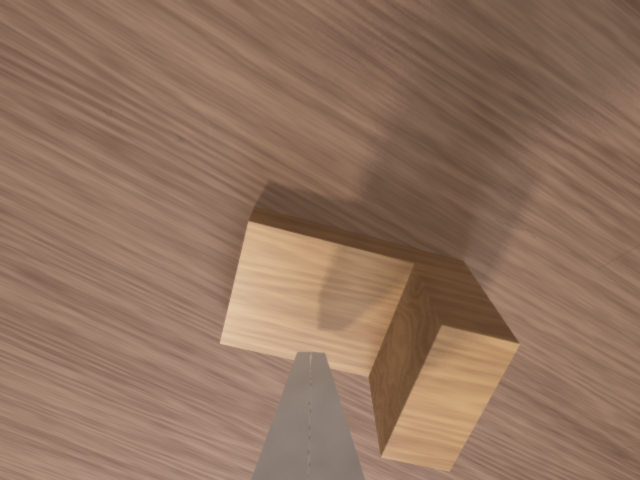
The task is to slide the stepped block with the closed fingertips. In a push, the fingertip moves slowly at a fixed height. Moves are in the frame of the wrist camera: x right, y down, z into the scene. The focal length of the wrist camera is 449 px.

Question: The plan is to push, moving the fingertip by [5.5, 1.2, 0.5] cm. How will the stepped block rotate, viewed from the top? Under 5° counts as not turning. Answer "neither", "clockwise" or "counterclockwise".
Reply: counterclockwise
